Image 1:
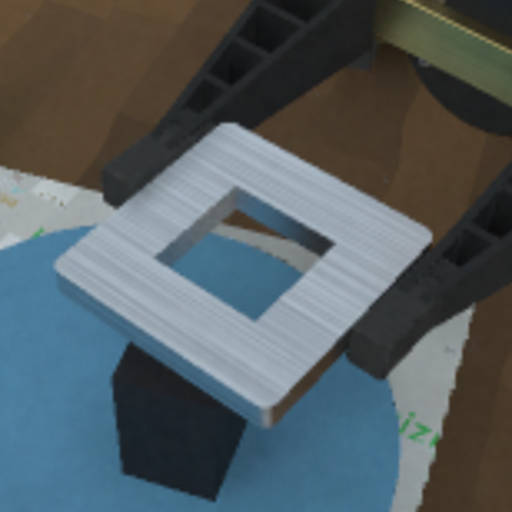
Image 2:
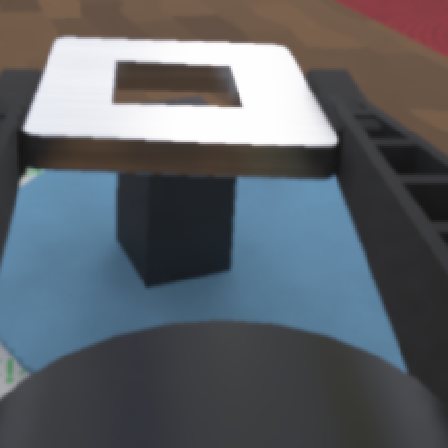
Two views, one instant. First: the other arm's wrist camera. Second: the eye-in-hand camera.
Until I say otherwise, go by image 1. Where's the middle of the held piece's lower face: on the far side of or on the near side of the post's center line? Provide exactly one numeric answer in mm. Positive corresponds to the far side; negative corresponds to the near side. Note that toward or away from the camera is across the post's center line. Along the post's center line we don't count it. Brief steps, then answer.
Image 1: leading end at (245, 273), post at (182, 351)
Image 2: leading end at (174, 113), post at (176, 118)
Let g be the gap along the axis, d the offset away from image 1's camera, and s the offset to the right in image 1
s ≈ 14.9 mm
In image 1 it looks 17.8 mm out along the axis: 0.6 g + 0.8 d - 0.03 s = 17.8
In image 2 it looks 1.1 mm out along the axis: 0.92 g - 0.29 d - 0.28 s = 1.1
Solving: g = 10.4 mm, d = 15.0 mm
Final answer: 15.0

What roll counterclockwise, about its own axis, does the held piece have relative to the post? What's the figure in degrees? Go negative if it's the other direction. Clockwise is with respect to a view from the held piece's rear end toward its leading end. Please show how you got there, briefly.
Across its leading end, its midline runs from (144, 211) to (356, 340)
Matched to the post, that would run from (119, 241) to (377, 305)
So it's rolled about 21° clockwise
Final answer: -21

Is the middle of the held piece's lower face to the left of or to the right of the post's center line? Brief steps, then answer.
Leading end at (245, 273), post at (182, 351)
Gap along the axis ≈ 10.5 mm
Pushed straight on, it lands at (244, 301)
Its miss has a component of 62.8 px right
Scale that way ≈ 4.22 px/mm
Offset = 62.8 / 4.22 = 14.9 mm
Final answer: right

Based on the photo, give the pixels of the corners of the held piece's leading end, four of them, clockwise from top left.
(52, 288), (227, 141), (434, 256), (267, 433)

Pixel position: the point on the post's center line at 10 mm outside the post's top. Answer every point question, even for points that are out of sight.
(181, 325)

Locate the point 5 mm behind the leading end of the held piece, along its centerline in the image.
(245, 259)

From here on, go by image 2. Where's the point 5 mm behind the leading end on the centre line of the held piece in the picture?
(175, 94)

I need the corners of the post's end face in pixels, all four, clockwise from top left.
(117, 106), (199, 96), (239, 131), (149, 144)

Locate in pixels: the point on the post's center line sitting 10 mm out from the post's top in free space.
(177, 84)

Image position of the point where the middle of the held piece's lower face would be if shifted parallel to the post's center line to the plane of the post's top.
(172, 153)

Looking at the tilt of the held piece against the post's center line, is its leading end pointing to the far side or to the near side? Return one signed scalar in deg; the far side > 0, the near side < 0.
-1
